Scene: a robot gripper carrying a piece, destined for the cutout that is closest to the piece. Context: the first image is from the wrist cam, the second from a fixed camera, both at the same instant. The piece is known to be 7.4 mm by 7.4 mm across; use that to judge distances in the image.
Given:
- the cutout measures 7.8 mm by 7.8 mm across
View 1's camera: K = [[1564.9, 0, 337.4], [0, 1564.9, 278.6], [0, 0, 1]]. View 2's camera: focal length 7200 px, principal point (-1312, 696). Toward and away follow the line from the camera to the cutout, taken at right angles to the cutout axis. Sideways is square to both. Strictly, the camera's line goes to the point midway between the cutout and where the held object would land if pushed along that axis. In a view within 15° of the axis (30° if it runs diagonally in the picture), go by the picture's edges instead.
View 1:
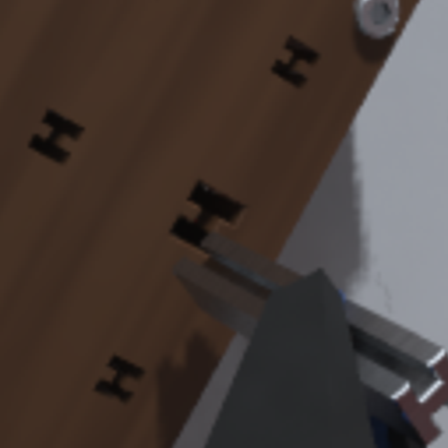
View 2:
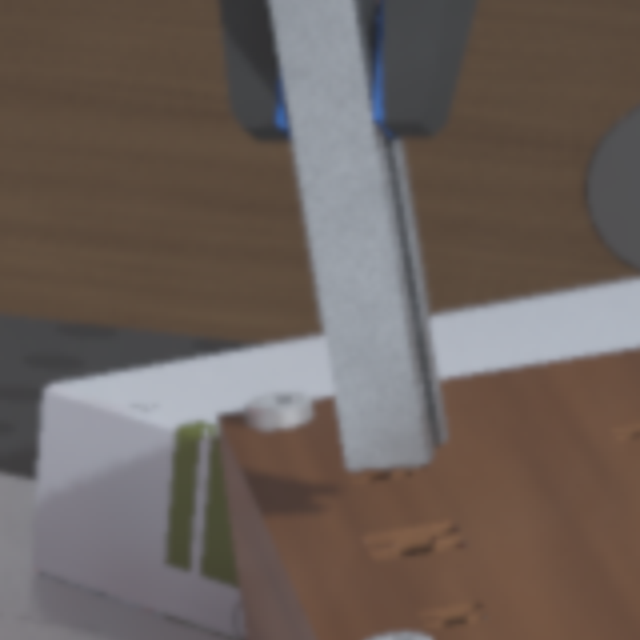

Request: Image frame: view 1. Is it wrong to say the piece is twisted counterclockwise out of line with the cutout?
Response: Yes
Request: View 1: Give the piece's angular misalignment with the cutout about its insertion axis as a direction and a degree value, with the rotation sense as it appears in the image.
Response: clockwise 23 deg
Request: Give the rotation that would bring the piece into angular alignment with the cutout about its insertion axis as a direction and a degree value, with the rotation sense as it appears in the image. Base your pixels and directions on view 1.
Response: anticlockwise 23 deg
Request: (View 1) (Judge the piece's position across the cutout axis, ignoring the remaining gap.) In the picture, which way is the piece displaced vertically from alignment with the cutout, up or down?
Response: Down
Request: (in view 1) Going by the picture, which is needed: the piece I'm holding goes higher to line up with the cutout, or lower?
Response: higher
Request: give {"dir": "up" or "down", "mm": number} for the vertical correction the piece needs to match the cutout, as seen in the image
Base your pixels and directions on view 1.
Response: {"dir": "up", "mm": 5.6}
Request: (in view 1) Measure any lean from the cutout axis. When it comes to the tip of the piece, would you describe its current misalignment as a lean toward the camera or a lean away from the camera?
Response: Toward
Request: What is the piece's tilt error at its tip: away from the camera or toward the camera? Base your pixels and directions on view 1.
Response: The tip is off by 2° toward the camera.
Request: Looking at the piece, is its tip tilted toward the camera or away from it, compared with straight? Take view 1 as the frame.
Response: toward
